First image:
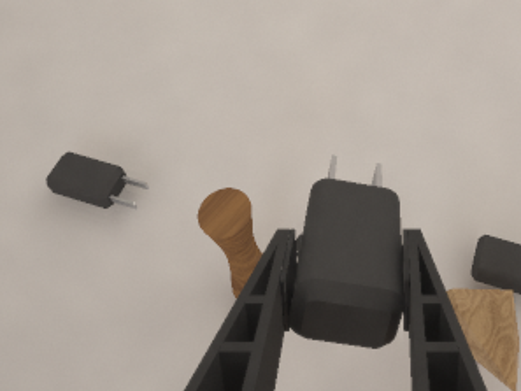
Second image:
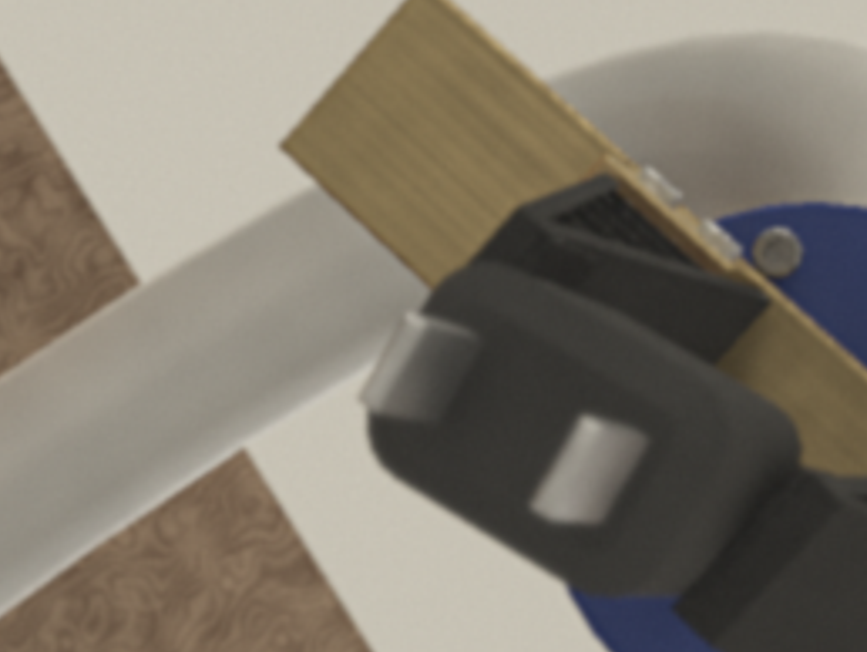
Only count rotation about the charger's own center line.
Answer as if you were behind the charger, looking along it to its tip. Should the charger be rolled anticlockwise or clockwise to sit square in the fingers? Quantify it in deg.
12° anticlockwise
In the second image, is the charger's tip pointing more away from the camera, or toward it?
toward
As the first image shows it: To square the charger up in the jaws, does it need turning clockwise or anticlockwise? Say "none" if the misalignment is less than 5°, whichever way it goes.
anticlockwise
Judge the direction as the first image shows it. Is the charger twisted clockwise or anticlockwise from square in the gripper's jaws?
clockwise
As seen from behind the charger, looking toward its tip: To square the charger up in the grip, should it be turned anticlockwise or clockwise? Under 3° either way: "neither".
anticlockwise
